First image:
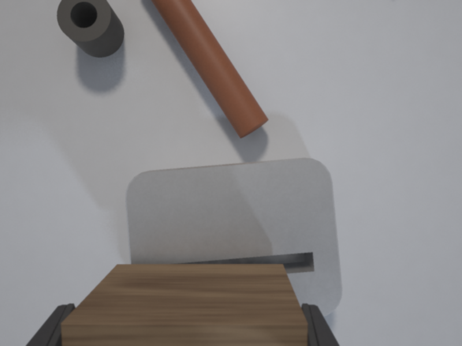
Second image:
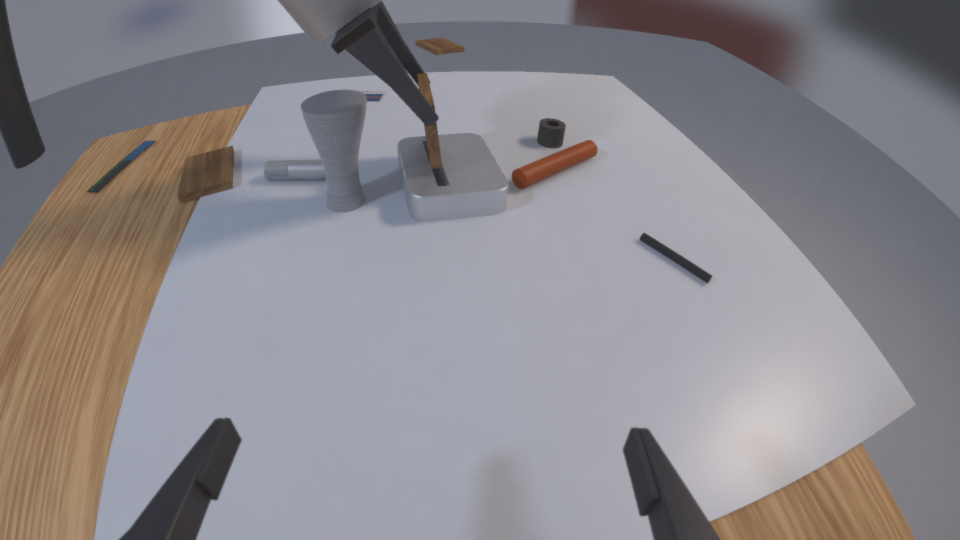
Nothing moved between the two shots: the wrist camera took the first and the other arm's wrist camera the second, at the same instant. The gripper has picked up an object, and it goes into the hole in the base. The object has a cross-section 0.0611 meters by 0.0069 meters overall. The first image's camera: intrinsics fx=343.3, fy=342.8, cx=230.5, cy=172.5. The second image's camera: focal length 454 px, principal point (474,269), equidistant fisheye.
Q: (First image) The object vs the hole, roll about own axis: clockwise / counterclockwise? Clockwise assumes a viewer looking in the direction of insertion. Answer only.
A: clockwise
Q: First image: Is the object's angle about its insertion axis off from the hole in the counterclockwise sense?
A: No.
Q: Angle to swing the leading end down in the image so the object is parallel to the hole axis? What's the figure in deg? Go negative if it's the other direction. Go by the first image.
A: 7
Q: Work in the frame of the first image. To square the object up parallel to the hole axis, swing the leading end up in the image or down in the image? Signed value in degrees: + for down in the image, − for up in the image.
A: 7
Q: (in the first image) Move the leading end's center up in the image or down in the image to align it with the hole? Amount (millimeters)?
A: 0.5 mm up
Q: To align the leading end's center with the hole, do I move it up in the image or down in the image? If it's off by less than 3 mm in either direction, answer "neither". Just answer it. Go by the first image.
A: neither
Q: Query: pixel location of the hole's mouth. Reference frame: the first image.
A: (233,268)
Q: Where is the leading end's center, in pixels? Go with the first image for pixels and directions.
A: (200,272)
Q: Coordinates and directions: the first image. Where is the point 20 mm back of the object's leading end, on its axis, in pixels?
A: (194,297)
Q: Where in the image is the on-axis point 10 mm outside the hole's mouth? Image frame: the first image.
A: (234,275)
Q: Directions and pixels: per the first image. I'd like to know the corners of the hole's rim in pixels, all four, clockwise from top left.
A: (153,265), (312,252), (314,271), (154,284)
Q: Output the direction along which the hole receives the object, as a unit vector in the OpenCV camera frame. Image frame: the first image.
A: [0.00, 0.03, 1.00]
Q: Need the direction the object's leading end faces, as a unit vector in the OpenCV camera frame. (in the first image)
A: [0.00, -0.09, 1.00]
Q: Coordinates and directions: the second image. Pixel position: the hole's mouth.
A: (435,161)
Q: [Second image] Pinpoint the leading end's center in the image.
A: (432,146)
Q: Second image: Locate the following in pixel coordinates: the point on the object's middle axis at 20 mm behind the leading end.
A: (429,119)
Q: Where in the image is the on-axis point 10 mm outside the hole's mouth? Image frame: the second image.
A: (435,147)
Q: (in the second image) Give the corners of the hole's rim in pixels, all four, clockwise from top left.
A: (422,141), (432,140), (449,185), (437,186)
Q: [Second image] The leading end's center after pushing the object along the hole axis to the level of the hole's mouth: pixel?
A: (432,152)
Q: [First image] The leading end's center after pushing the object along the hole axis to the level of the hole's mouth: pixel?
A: (201,269)
